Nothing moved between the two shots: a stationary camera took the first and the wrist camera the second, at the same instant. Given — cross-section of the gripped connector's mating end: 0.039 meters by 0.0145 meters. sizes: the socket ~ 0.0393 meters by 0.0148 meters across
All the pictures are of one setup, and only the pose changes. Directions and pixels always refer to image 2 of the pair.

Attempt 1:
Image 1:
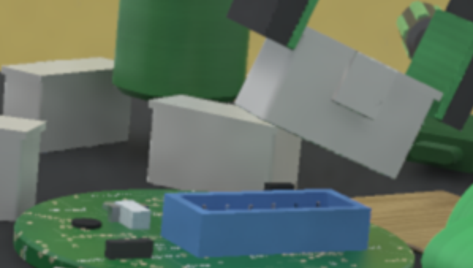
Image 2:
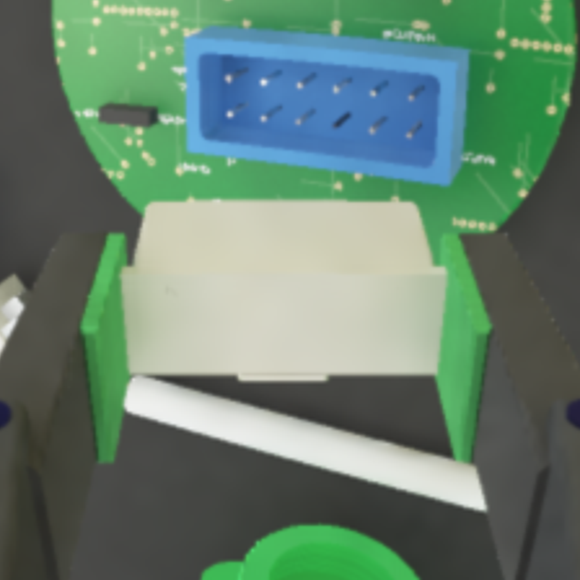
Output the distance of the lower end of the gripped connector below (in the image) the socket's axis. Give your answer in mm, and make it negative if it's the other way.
16.1
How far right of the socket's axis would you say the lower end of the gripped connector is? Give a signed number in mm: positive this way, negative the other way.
1.3
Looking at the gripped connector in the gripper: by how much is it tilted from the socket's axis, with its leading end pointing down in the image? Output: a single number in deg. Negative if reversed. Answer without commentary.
-3.5
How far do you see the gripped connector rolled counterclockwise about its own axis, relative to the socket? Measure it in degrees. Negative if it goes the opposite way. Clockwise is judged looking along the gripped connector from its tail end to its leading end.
-0.6

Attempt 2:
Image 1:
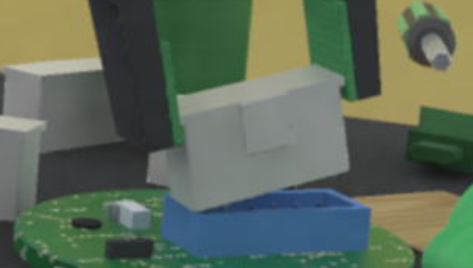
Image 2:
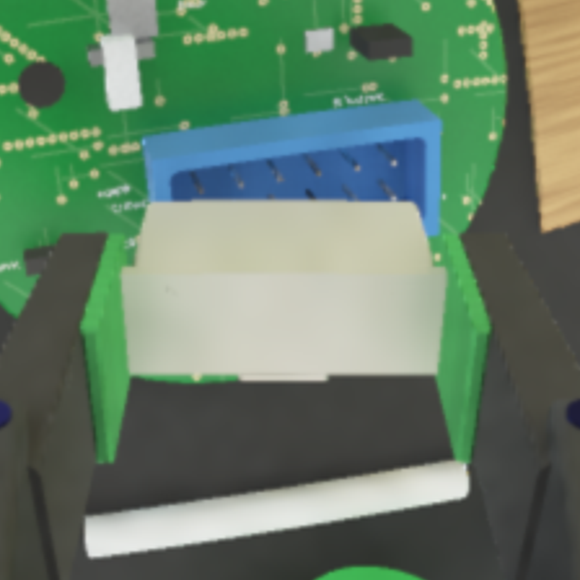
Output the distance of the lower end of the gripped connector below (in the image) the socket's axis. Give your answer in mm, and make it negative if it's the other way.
4.7
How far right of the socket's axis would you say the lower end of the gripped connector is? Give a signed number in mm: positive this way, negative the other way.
-4.6
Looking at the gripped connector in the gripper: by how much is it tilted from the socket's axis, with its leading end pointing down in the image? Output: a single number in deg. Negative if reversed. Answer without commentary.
-0.4
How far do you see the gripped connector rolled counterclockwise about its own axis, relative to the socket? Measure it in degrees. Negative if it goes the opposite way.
-3.2

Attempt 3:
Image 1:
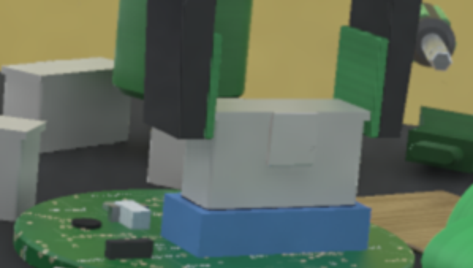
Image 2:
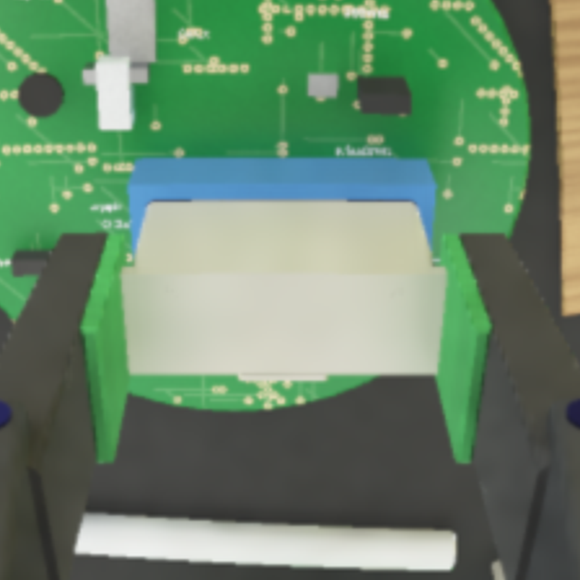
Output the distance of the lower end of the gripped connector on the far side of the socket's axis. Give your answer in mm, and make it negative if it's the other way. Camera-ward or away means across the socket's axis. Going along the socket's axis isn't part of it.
0.0
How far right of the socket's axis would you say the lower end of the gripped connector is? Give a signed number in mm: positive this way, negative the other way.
0.0
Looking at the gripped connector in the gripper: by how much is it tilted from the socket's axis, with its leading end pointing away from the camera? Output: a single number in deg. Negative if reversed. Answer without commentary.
0.0
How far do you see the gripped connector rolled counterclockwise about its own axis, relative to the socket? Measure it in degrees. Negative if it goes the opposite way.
0.0

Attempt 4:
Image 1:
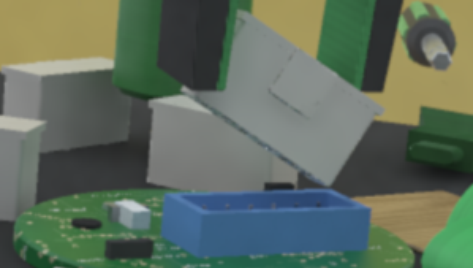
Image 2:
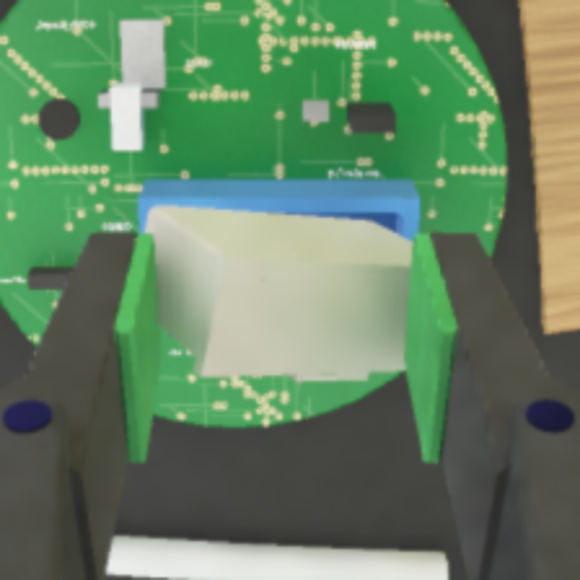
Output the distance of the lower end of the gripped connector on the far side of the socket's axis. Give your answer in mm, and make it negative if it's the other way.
-4.6
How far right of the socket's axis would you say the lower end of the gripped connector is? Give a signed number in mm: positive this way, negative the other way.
-2.8
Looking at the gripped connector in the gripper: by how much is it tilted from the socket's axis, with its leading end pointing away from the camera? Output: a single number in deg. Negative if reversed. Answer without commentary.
-1.4
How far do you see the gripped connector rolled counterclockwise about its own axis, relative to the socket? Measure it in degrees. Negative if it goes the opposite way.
-14.1

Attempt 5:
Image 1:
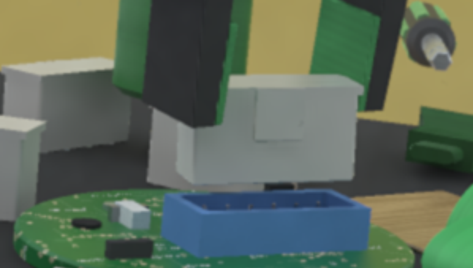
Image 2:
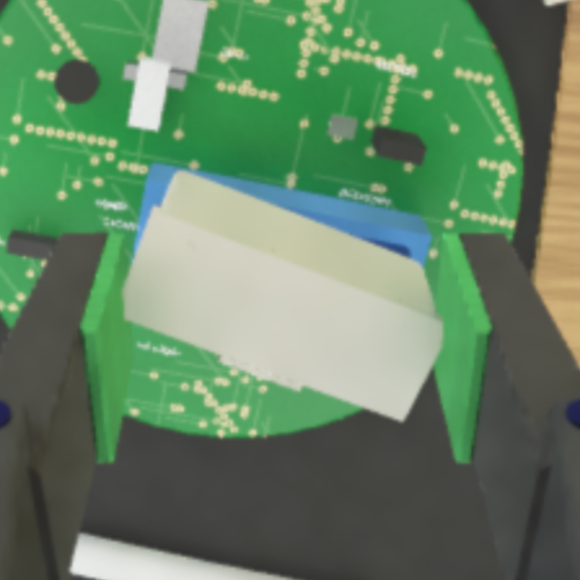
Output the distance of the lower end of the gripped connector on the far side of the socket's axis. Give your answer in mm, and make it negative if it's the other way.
-3.0
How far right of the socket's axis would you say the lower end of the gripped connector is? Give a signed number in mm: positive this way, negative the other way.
1.1
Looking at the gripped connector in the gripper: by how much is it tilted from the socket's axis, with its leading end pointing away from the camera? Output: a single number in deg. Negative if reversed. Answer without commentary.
1.0
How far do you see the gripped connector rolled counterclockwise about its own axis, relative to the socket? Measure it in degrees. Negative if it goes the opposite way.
-9.7
